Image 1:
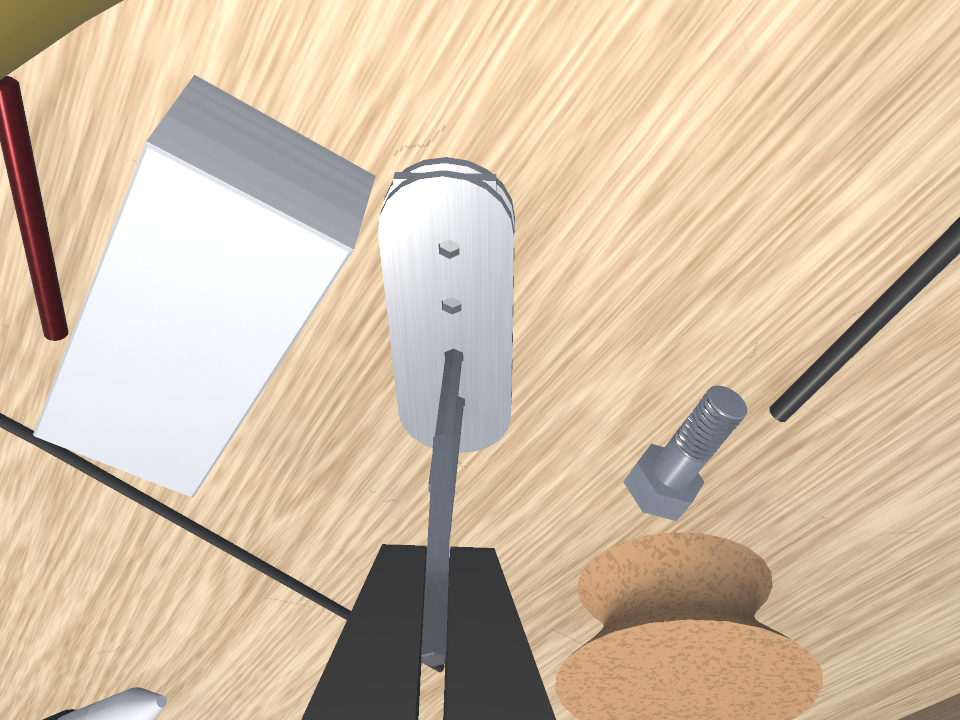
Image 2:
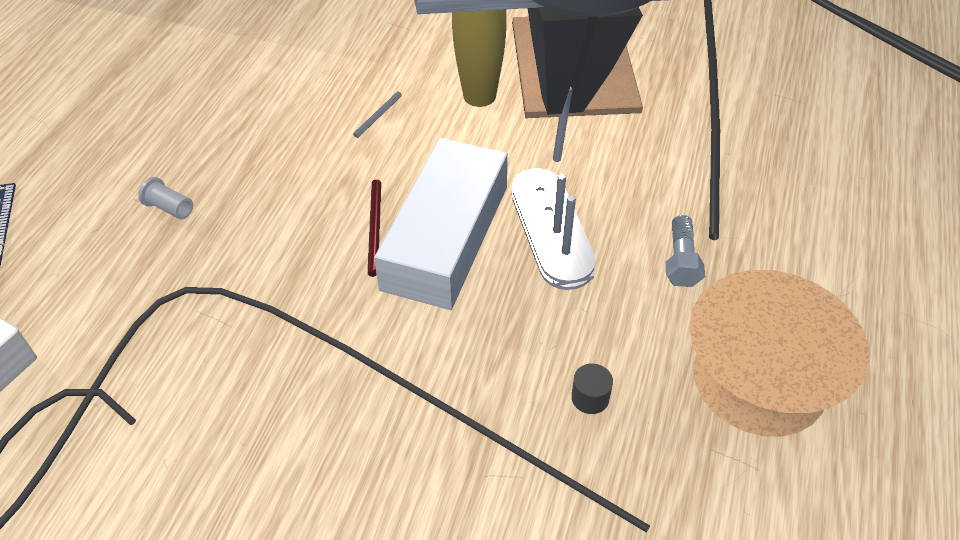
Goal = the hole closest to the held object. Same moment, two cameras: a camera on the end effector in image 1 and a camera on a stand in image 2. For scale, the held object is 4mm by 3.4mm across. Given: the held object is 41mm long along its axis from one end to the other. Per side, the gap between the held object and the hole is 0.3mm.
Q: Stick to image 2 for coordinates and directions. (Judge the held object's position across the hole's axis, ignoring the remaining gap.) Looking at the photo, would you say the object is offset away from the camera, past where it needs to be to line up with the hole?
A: No
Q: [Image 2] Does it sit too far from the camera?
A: No.
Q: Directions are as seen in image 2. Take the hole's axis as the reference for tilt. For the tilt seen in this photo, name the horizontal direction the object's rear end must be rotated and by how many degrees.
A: Left, 3°
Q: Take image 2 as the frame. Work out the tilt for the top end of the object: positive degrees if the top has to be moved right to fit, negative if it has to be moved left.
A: -3°
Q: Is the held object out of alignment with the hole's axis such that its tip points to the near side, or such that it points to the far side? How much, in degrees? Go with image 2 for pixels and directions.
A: 1° to the near side
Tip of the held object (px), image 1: [442, 440]
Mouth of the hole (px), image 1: [451, 305]
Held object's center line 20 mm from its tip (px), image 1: [438, 534]
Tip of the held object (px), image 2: [556, 159]
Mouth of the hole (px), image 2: [548, 209]
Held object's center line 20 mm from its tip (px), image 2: [562, 126]
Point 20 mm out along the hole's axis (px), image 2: [550, 180]
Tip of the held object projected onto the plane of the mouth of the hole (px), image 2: [552, 211]
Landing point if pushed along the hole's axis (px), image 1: [458, 313]
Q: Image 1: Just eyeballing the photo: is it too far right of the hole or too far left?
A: It's too far right.
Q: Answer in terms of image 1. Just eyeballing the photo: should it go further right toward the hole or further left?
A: It should go further left.
